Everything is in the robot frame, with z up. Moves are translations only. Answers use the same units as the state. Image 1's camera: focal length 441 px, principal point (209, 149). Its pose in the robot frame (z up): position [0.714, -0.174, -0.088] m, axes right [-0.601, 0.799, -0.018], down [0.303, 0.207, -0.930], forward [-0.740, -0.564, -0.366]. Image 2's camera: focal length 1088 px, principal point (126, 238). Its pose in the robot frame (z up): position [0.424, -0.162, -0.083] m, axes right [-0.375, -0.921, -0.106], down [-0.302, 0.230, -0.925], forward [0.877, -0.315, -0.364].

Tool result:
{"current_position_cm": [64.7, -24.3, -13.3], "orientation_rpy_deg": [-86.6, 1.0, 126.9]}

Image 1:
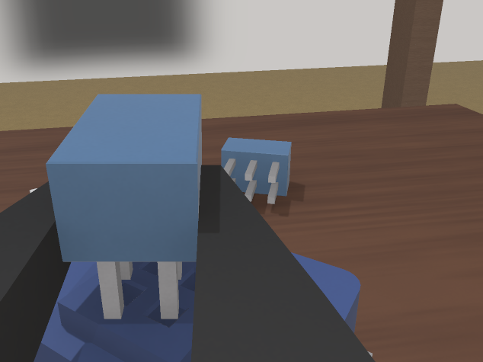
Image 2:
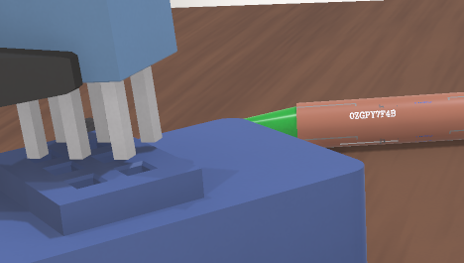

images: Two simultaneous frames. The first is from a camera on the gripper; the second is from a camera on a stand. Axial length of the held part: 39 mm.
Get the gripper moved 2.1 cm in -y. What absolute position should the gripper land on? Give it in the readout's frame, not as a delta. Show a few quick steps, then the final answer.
Now at [64.7, -24.3, -13.3]
Move by [0.0, -2.1, 0.0]
x: 64.7 + 0.0 = 64.7
y: -24.3 - 2.1 = -26.4
z: -13.3 + 0.0 = -13.3
Answer: [64.7, -26.4, -13.3]
